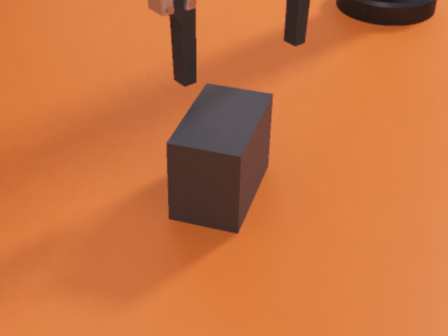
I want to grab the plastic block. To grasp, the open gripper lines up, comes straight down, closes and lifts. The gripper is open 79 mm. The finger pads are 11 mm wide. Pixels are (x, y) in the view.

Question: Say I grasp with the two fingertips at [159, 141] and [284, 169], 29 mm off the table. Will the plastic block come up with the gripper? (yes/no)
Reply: yes
